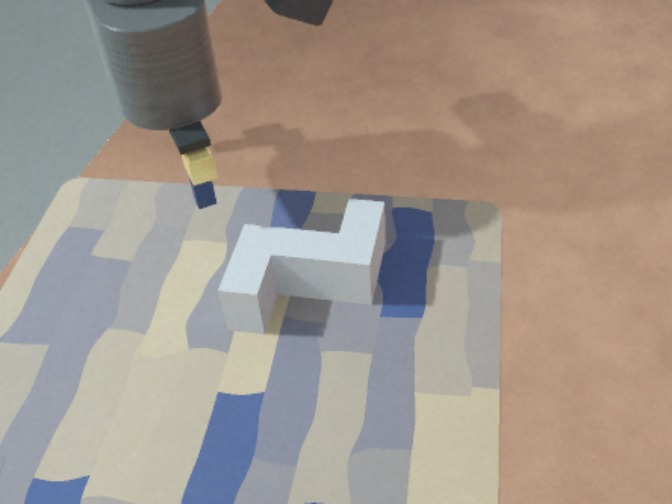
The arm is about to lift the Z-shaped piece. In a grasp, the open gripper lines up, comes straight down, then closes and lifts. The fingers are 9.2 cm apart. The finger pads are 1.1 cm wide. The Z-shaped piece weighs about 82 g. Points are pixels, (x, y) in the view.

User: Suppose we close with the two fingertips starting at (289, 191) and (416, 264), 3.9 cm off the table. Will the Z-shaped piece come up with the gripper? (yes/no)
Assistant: no
